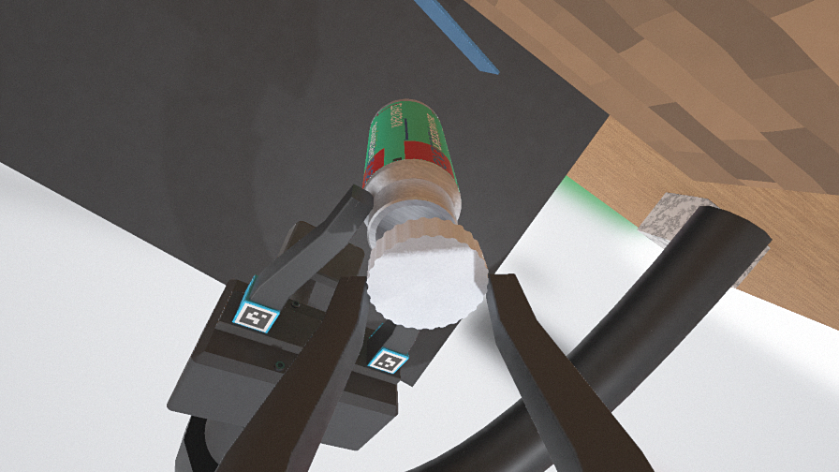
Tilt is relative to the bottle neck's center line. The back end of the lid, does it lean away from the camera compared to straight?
No
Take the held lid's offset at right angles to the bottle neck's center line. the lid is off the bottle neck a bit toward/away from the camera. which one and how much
away, 1.9 mm
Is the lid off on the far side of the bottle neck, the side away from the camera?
Yes
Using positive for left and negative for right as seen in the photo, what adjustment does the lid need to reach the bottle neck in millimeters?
+4.0 mm
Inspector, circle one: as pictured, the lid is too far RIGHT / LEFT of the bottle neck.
Right
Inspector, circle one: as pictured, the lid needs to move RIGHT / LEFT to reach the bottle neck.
Left
